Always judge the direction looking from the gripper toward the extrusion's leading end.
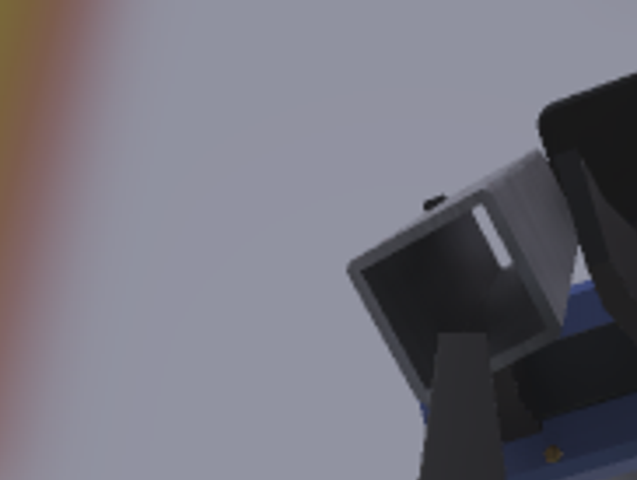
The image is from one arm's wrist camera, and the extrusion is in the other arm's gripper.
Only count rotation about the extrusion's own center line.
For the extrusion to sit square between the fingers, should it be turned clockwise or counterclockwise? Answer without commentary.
Counterclockwise
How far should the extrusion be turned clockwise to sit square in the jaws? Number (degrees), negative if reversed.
-10
